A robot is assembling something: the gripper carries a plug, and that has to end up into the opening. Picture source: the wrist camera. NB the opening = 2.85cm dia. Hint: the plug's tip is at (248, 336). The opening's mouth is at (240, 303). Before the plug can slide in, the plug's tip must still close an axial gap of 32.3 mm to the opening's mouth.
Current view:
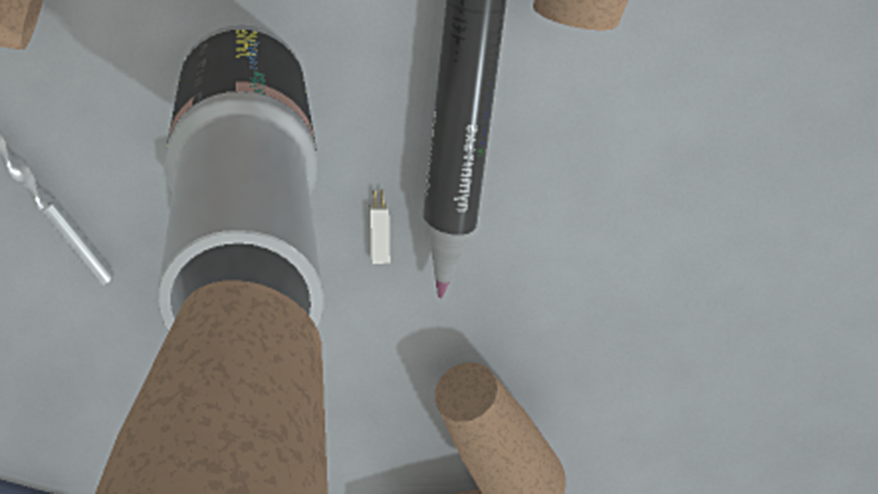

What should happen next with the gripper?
Tilt the plug's tail end 10° to the right and 7° toward the viewer, pivoting on its tip. Shift the plug 0.1 cm to the left and 2.2 cm away from the viewer. Then slide it straight in.
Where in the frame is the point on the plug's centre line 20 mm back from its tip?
(221, 463)
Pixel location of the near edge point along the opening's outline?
(240, 243)
